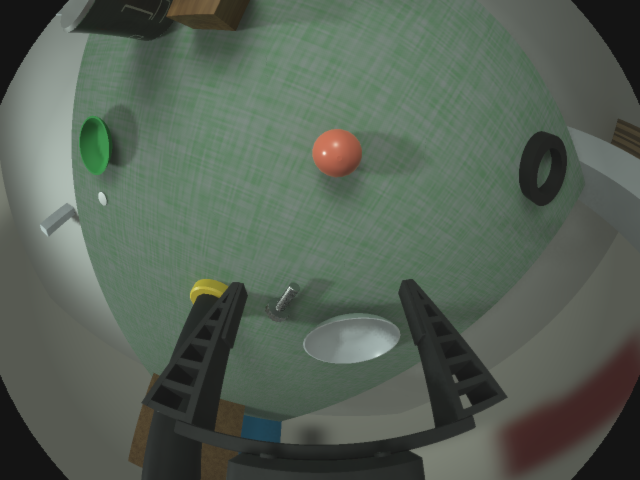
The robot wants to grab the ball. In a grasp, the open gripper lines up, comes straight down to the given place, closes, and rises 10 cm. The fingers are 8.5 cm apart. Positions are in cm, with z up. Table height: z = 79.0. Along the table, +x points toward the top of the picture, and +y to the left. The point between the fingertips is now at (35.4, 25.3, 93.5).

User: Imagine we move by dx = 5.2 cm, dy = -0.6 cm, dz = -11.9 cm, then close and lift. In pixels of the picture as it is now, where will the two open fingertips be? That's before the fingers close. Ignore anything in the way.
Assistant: (281, 149) and (374, 148)

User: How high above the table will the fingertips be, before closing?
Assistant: 2.6 cm

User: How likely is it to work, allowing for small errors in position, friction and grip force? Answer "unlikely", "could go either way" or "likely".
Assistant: likely

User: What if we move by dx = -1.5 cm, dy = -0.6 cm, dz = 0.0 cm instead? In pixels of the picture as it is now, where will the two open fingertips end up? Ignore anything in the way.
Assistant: (261, 306) and (403, 302)

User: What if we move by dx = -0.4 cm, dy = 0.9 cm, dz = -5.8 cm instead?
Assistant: (256, 236) and (366, 234)
